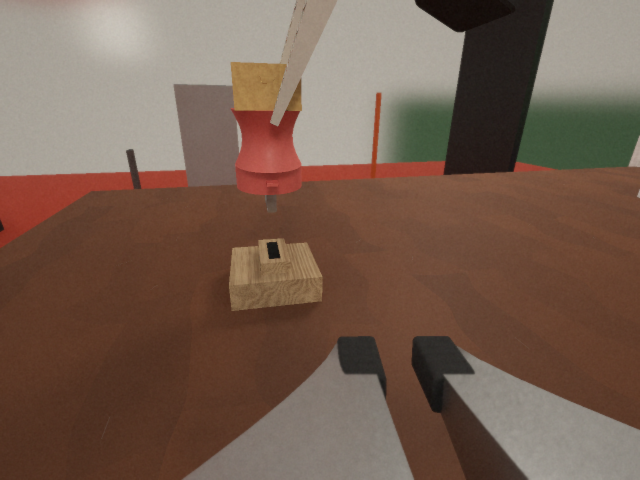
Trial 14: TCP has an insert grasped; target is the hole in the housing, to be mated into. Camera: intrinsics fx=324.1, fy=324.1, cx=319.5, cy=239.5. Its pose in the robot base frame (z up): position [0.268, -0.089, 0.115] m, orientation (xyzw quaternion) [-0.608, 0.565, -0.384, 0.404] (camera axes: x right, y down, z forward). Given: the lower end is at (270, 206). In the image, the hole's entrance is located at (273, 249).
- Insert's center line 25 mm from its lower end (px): (268, 168)
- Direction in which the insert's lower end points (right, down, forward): [-0.02, 0.91, 0.41]
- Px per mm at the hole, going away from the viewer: 0.6
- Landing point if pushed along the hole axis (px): (272, 246)
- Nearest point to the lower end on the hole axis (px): (271, 208)
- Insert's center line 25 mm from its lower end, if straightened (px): (268, 167)

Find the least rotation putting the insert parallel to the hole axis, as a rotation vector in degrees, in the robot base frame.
[0, 2, 0]

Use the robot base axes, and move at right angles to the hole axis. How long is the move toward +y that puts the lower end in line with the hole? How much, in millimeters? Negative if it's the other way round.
-1.5

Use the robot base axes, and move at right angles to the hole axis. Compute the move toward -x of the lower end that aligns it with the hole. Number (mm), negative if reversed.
+5.7

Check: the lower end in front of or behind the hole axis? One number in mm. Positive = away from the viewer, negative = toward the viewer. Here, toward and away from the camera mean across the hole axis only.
+5.9

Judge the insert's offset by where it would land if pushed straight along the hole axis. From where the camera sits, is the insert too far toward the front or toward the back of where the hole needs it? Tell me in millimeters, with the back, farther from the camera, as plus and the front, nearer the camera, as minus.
+5.9 mm

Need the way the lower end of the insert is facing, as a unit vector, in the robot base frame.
[0.03, 0.01, -1.00]

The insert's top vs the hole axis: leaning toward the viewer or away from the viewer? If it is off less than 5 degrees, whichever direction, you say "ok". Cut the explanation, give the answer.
ok

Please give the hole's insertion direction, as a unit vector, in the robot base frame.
[0.00, 0.00, -1.00]

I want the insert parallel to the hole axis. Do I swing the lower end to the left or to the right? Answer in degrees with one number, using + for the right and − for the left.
+0.1
